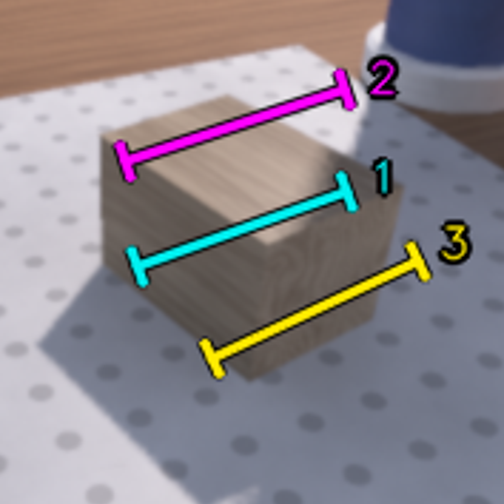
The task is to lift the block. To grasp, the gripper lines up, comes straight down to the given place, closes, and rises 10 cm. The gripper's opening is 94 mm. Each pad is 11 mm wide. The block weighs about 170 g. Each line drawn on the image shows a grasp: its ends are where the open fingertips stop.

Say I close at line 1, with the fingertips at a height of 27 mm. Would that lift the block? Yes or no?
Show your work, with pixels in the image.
Open fingertips: (137, 266) and (346, 191)
Way in: clear.
The fingers overlap it by 27 mm from their tips.
Width at the pads: 60 mm
Once gripped, the pads press on it head-on.
Weight: about 170 g
Center of mass: (237, 228), 2 mm horizontally from the middle of where it's gripped
The pads can hold that.
Answer: Yes
